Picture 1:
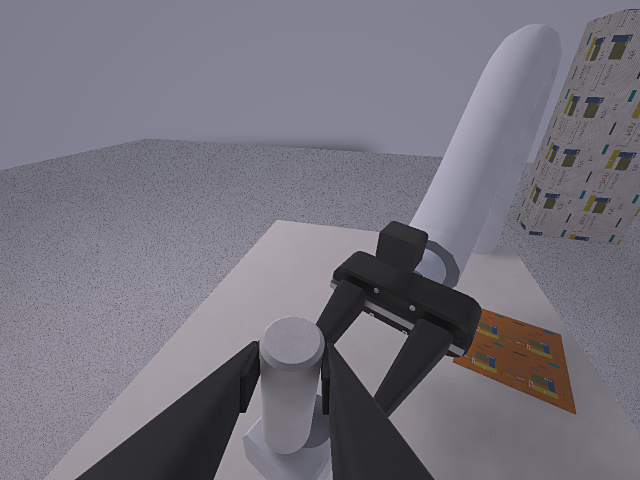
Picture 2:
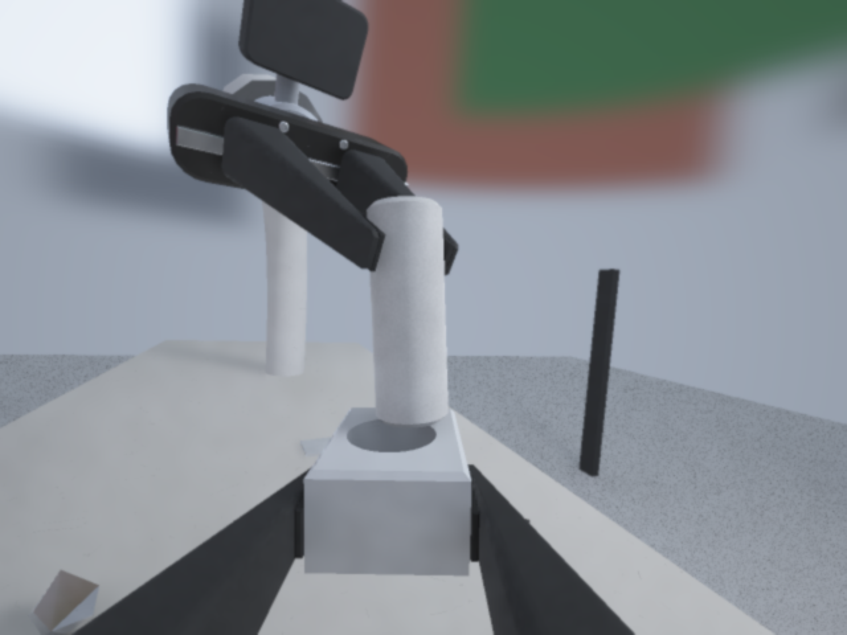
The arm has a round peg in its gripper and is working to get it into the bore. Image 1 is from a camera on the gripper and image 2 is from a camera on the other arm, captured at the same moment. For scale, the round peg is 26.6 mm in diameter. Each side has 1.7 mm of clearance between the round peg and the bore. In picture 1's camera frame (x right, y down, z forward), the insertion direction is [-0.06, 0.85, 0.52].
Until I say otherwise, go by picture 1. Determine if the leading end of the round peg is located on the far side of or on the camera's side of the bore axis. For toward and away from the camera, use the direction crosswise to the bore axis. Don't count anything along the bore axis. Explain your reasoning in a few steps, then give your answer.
Picture 1: tip at (286, 427), bore at (308, 418)
Picture 2: tip at (412, 416), bore at (392, 433)
Let g be the gap along the axis, d the offset away from picture 1's camera, and s the offset to the right in picture 1
s ≈ -12.5 mm
In picture 1 it looks -5.0 mm out along the axis: 0.44 g + 0.9 d + 0.07 s = -5.0
In picture 2 it looks 5.7 mm out along the axis: 0.93 g - 0.3 d - 0.2 s = 5.7
Solving: g = 1.7 mm, d = -5.4 mm
Answer: camera's side
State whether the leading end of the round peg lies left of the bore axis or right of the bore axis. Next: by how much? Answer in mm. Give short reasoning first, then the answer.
Tip at (286, 427), bore at (308, 418)
Gap along the axis ≈ 1.7 mm
Pushed straight in, it lands at (286, 428)
Its miss has a component of 22.1 px left
Scale that way ≈ 1.76 px/mm
Offset = 22.1 / 1.76 = 12.6 mm
Answer: 12.6 mm left
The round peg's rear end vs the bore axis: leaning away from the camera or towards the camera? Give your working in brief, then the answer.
Tip at (286, 427)
50 mm back along its center line: (290, 376)
If it were straight, that would be at (286, 372)
The difference has a component of 3.0 px towards the camera
At about 2.03 px/mm, that's 3.0 / 2.03 = 1.5 mm
Its rear end leans asin(1.5 / 50) = 2° that way, so its tip points away from the camera
Answer: towards
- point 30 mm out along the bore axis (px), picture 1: (311, 388)
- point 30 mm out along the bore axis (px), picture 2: (392, 345)
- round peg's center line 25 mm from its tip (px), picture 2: (409, 349)
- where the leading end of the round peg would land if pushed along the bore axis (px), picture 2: (412, 421)
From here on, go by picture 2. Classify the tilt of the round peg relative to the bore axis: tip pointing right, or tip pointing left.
right
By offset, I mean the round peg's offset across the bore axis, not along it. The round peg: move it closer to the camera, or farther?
Closer
